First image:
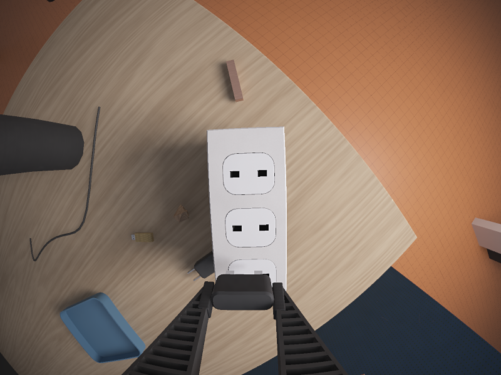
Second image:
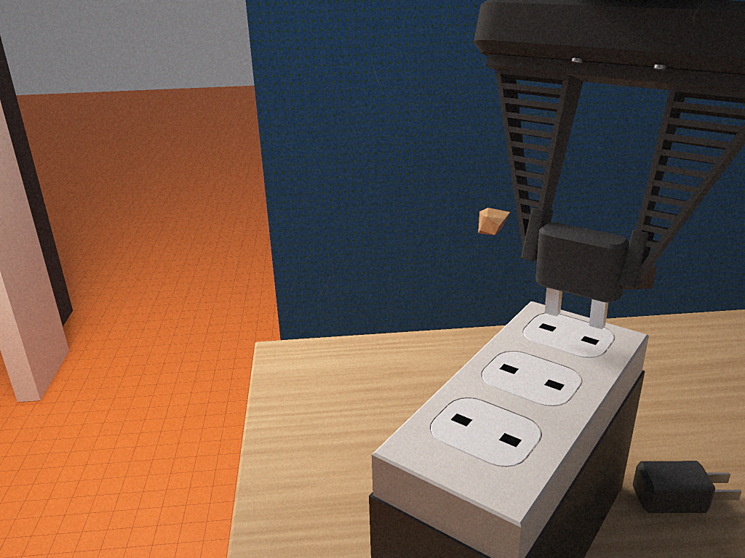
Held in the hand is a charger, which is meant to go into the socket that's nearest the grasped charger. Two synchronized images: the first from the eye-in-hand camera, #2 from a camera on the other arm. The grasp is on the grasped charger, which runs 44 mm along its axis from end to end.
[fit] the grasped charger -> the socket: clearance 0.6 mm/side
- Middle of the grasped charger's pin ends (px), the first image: [244, 272]
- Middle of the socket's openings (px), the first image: [252, 276]
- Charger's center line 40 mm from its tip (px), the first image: [242, 298]
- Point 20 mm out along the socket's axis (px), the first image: [251, 287]
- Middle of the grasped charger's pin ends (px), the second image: [574, 319]
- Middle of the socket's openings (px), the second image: [568, 333]
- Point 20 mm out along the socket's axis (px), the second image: [572, 298]
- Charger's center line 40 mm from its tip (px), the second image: [582, 242]
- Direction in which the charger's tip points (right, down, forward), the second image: [0.04, 0.90, 0.44]
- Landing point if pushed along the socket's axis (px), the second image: [570, 347]
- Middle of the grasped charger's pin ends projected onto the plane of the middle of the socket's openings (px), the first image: [245, 264]

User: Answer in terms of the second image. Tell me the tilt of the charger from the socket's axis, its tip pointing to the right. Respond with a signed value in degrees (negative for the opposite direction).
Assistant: 1

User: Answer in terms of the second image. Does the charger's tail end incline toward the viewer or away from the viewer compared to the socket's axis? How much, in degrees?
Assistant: 0°

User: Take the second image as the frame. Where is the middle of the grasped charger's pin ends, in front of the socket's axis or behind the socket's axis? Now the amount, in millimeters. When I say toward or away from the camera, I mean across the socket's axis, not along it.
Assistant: In front, 12.6 mm

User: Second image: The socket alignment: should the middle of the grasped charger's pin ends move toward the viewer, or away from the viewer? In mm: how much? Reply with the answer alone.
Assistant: Away, 12.6 mm

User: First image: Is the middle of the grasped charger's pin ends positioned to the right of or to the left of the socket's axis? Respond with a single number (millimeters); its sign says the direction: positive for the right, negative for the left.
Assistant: -6.9
